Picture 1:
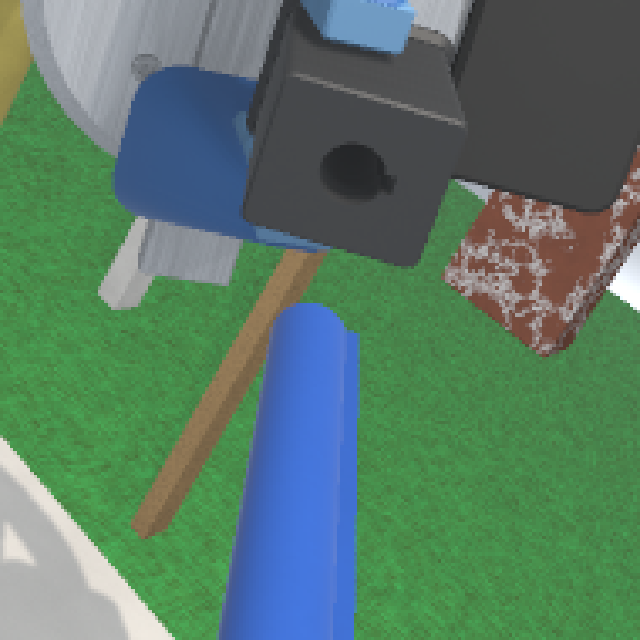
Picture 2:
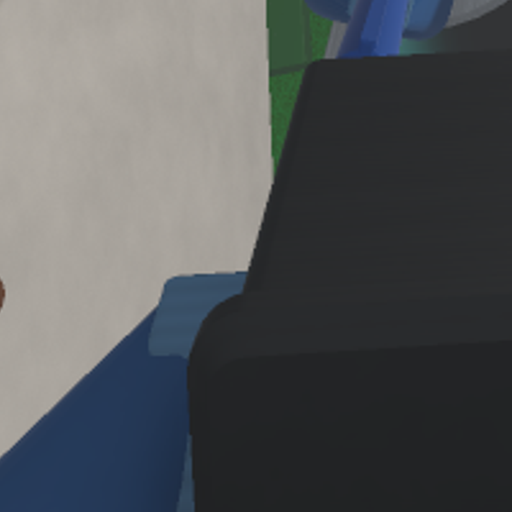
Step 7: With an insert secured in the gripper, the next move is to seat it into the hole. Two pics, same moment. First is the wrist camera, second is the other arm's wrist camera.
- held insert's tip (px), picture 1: [308, 335]
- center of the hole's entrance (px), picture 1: [352, 174]
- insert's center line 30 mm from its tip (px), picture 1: [285, 547]
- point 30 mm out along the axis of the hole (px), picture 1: [358, 313]
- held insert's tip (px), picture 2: [360, 83]
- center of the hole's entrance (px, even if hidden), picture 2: [428, 181]
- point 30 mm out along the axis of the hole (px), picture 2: [421, 36]
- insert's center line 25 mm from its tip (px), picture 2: [380, 11]
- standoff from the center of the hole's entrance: 24.1 mm
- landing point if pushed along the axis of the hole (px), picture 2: [343, 216]
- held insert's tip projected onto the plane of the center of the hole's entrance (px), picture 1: [312, 221]
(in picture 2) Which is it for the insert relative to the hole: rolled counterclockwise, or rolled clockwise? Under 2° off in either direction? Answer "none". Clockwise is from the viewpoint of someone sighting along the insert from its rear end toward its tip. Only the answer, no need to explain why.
counterclockwise
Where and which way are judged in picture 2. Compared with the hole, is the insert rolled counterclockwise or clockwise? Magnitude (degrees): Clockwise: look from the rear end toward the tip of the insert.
counterclockwise, 13°
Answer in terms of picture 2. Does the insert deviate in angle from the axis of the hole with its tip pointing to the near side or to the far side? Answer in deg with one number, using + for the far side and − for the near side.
-3
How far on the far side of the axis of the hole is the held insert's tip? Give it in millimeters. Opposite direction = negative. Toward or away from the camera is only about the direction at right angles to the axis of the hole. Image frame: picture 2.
3.2
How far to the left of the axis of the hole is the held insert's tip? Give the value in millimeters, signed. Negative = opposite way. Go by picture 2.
6.8
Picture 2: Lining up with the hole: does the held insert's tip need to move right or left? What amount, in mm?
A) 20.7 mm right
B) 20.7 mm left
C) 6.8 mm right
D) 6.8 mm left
C
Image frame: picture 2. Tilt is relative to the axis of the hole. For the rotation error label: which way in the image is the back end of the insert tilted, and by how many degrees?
Right, 3°
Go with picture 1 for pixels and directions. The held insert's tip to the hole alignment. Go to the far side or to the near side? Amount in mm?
near side, 6.0 mm
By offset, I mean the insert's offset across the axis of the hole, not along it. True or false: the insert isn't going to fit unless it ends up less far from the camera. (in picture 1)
True
